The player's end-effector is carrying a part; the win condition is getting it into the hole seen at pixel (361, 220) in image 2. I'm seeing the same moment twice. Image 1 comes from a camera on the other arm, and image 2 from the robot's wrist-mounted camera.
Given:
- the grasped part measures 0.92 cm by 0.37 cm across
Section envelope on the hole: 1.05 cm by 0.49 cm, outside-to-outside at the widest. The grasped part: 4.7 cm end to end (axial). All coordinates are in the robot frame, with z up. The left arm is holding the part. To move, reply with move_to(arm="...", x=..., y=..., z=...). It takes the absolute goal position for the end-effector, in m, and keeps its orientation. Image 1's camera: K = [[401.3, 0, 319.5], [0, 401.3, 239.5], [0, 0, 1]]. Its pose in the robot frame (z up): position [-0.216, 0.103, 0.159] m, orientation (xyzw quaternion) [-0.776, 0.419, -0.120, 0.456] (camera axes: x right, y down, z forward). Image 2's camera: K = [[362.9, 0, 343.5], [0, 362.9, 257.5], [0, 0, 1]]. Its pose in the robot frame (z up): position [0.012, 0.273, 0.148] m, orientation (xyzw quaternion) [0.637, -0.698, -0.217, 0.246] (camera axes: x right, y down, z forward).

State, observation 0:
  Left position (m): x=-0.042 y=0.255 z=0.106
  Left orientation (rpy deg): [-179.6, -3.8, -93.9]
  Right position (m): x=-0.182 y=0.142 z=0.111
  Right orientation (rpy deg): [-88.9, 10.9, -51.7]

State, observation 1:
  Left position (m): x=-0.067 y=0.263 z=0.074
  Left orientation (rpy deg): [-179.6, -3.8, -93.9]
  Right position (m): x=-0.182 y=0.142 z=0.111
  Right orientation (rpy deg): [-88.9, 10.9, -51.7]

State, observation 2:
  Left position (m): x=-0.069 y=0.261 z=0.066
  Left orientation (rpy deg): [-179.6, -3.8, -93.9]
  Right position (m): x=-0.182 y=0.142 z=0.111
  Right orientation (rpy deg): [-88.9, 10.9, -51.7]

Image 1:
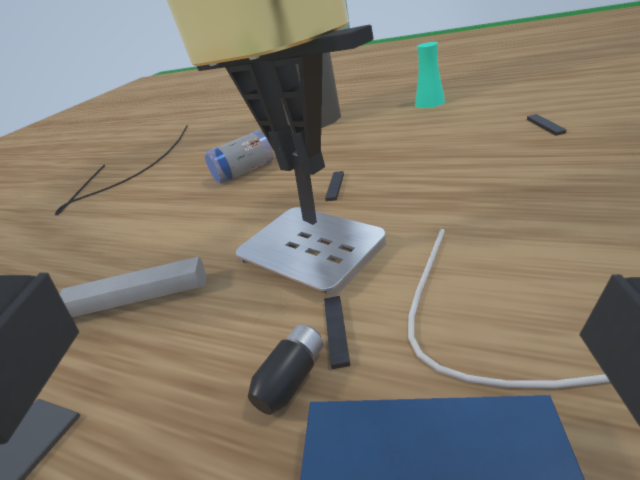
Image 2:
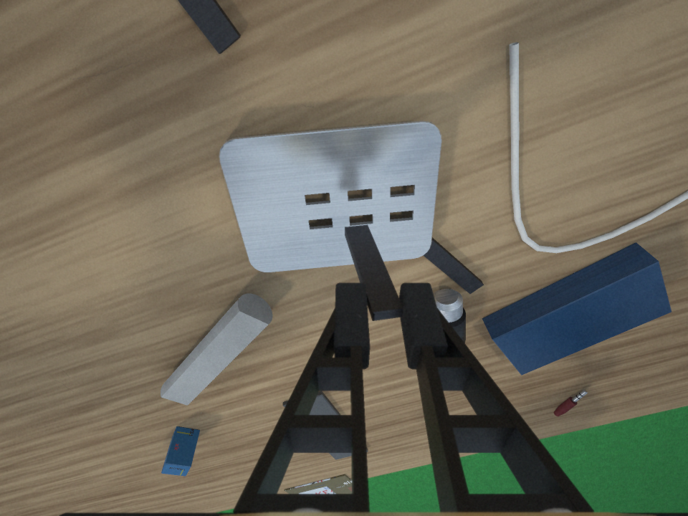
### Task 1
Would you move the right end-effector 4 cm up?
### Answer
move_to(arm="right", x=-0.182, y=0.142, z=0.151)
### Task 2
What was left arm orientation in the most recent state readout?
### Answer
[-179.6, -3.8, -93.9]
